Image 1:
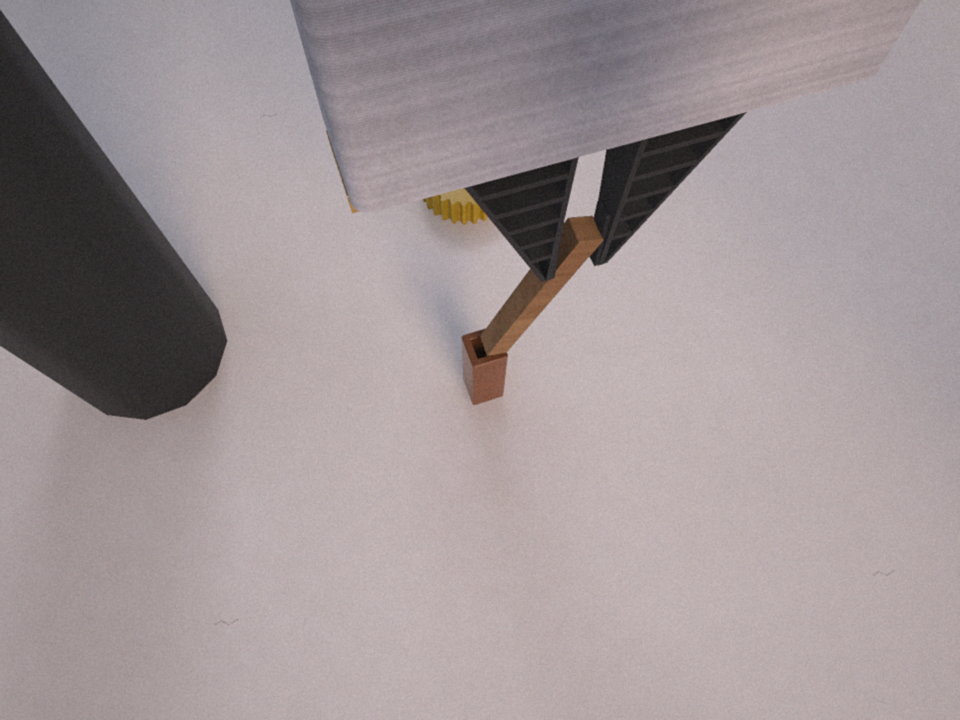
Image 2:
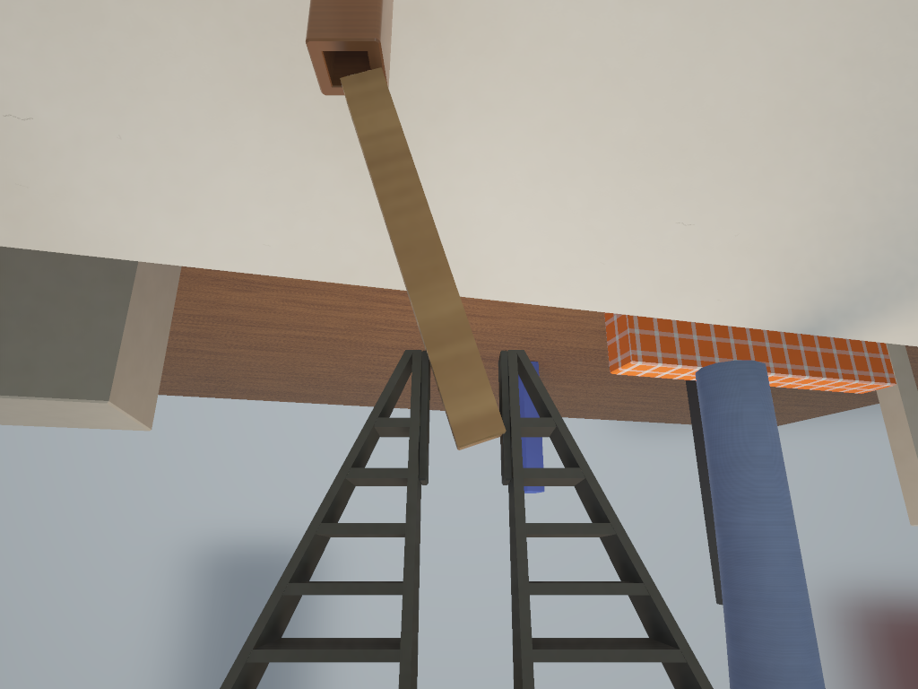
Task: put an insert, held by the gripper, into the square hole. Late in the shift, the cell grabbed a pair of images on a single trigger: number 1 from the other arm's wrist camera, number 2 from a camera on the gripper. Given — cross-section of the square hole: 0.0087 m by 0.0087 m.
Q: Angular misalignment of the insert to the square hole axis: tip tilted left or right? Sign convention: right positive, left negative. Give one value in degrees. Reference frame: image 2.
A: -19
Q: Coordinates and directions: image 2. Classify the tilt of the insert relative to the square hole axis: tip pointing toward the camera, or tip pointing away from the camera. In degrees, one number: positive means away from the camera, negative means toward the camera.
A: -1
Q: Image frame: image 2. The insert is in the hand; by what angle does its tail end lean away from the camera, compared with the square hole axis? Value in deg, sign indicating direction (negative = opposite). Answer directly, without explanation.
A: 1
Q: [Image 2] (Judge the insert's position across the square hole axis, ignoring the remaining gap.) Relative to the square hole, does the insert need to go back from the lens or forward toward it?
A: Forward toward the lens, 1.0 mm.
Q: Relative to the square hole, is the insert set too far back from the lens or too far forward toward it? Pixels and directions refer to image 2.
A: Too far back from the lens, 1.0 mm.
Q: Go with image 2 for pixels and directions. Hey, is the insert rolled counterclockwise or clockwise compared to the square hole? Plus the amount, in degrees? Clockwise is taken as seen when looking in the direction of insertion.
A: 0 deg
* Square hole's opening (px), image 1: [484, 345]
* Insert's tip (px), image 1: [493, 344]
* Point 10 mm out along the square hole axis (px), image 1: [485, 334]
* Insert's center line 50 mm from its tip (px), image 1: [548, 275]
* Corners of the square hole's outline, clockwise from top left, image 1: [470, 339], [491, 333], [499, 352], [477, 358]
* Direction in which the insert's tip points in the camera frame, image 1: [-0.33, 0.41, 0.85]
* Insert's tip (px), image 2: [363, 86]
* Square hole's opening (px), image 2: [349, 69]
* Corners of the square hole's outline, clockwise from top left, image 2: [322, 52], [367, 52], [373, 86], [332, 86]
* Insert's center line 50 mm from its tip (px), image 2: [437, 308]
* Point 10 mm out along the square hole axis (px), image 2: [345, 109]
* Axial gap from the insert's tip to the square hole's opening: 2.6 mm
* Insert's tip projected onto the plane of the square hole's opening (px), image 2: [364, 76]
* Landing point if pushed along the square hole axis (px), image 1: [493, 347]
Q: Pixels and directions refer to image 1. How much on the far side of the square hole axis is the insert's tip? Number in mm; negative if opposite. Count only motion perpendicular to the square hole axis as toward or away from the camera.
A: -0.5
